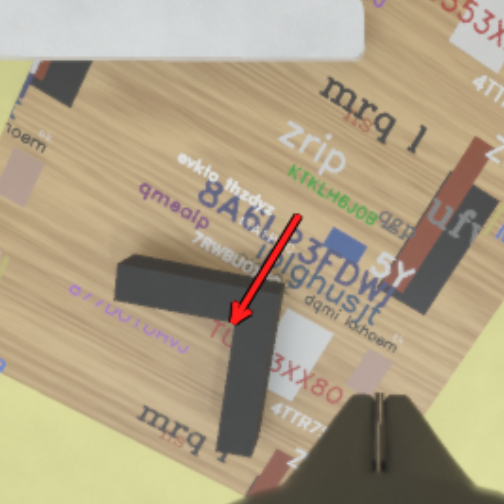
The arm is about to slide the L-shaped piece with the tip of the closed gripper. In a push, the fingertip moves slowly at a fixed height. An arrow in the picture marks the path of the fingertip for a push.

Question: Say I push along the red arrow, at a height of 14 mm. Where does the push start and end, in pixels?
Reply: From (297, 216) to (234, 320)

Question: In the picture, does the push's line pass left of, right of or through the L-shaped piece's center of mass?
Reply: Through it

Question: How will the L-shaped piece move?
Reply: It slides along with almost no turn.
